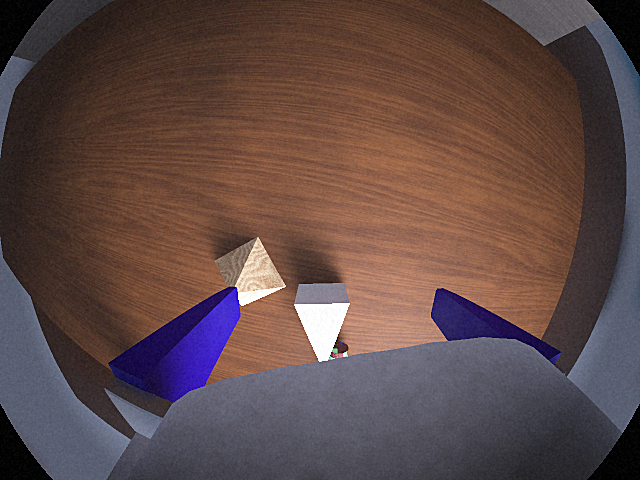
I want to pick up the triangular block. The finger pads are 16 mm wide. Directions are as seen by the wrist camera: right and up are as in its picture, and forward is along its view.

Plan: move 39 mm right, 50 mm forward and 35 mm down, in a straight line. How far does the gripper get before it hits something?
About 56 mm

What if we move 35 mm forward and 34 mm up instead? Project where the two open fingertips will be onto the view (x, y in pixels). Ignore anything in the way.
(257, 233) and (409, 237)

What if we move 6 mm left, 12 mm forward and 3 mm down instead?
(236, 300) and (413, 303)

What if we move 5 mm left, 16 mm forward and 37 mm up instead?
(238, 227) and (414, 231)

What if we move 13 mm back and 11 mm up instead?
(227, 284) and (447, 286)
